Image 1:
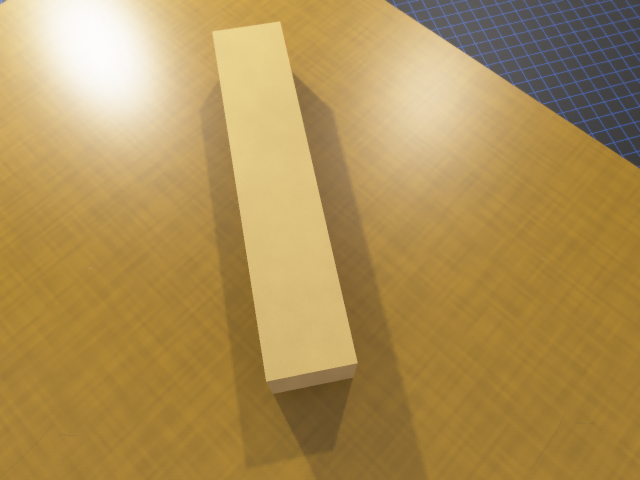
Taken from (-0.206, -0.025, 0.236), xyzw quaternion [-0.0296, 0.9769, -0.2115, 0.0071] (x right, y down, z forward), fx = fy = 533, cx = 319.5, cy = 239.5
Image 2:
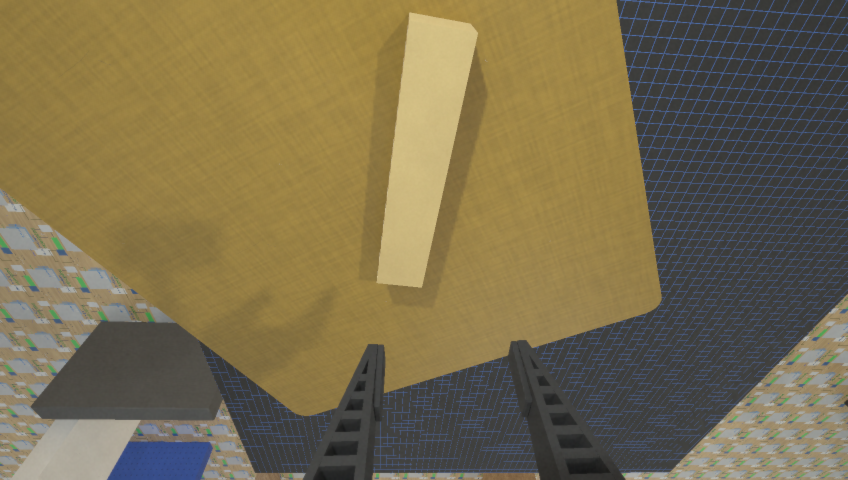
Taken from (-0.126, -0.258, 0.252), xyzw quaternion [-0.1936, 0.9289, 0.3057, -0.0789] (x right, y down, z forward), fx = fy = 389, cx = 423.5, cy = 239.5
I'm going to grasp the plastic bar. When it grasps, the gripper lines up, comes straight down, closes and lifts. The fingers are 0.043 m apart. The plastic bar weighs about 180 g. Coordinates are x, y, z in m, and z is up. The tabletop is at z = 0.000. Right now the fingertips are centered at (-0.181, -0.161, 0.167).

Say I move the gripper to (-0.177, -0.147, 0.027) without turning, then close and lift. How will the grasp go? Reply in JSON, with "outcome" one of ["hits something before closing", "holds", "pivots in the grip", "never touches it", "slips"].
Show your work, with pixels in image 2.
Open fingertips: (382, 183) and (448, 182)
Their height above the table: 0.027 m
Way in: clear.
The fingers overlap it by 0.004 m from their tips.
Width at the pads: 0.036 m
Once gripped, the pads press on it about 10° from head-on.
Weight: about 180 g
Center of mass: (416, 172), 0.002 m horizontally from the middle of where it's gripped
The pads can hold that.
Answer: {"outcome": "holds"}

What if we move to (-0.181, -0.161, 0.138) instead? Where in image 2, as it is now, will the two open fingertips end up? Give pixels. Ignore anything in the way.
(388, 292) and (494, 289)

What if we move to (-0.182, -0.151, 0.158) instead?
(379, 346) and (491, 343)
